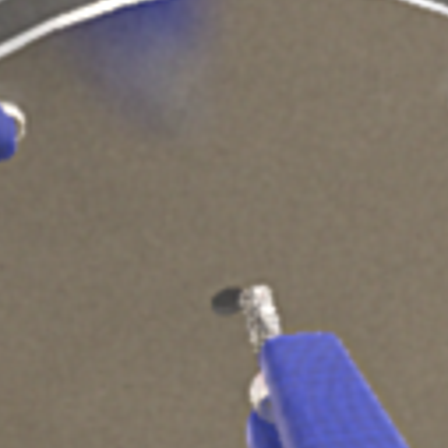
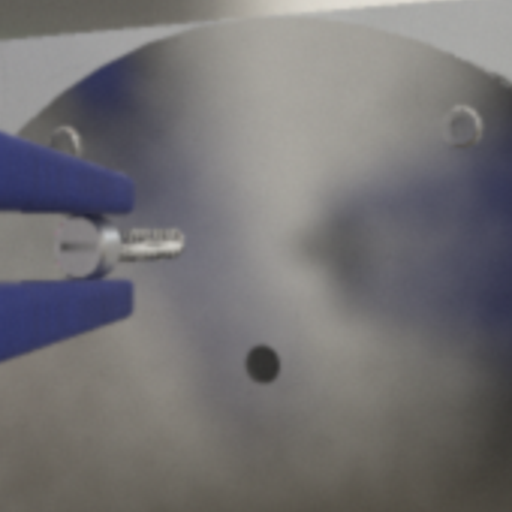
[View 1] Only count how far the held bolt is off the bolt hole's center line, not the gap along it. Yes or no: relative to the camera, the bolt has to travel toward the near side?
No
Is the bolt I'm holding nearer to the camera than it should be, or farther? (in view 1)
It's nearer than it should be.
